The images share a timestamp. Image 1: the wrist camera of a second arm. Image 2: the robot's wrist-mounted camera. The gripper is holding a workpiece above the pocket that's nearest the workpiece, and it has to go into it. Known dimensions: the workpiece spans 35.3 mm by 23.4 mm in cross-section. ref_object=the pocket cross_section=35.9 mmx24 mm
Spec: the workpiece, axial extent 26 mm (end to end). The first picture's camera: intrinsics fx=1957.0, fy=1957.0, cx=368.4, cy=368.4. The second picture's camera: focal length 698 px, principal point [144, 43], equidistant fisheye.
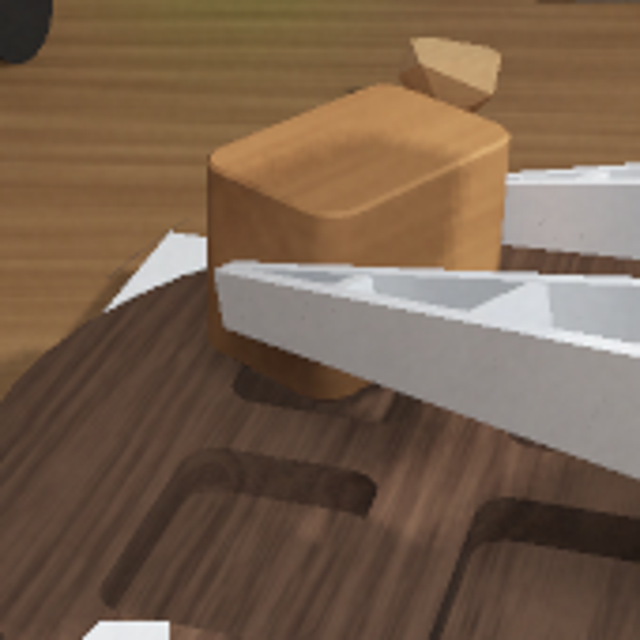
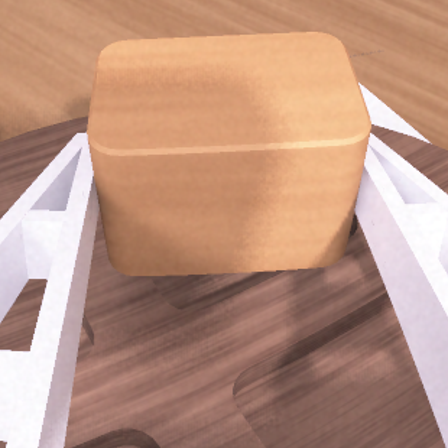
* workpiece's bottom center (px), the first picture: [354, 324]
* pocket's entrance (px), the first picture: [349, 349]
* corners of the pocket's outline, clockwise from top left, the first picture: [298, 280], [463, 305], [407, 428], [222, 397]
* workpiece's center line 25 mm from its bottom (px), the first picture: [361, 149]
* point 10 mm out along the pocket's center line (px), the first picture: [352, 281]
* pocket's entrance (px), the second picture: [240, 222]
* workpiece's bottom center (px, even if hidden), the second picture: [225, 213]
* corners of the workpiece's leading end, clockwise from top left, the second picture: [117, 166], [322, 157], [346, 264], [110, 275]
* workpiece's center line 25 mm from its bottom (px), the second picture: [226, 89]
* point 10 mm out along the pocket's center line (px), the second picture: [244, 180]
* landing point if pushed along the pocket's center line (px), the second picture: [222, 238]
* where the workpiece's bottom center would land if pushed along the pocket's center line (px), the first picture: [352, 365]
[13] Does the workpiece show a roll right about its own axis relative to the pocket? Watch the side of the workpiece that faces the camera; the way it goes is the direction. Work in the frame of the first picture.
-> no
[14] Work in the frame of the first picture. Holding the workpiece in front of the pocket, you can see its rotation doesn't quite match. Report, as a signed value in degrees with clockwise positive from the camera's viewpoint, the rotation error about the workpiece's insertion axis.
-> +28 degrees
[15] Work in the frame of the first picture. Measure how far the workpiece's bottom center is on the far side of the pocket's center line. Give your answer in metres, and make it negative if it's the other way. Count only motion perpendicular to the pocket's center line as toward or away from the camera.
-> -0.004
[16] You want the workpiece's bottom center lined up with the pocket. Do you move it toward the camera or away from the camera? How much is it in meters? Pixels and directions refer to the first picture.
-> away, 0.004 m
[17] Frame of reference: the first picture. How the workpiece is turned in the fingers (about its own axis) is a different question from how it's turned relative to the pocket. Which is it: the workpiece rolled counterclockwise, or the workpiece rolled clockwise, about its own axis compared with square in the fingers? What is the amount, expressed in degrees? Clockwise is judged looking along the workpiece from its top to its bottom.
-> 0°
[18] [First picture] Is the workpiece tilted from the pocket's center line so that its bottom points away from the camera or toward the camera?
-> away
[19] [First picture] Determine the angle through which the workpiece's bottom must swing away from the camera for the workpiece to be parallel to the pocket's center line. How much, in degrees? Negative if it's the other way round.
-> -3
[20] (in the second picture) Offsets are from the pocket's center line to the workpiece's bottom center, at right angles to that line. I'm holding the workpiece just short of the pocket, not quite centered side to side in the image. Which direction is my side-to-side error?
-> Leftward.
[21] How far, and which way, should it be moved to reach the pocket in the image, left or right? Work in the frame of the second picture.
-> 3 mm right
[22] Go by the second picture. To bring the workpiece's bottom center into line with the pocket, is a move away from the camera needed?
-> yes
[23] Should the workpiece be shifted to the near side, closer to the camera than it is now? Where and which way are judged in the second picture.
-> No
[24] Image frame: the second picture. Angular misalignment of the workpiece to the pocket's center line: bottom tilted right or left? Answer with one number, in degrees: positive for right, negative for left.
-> 2
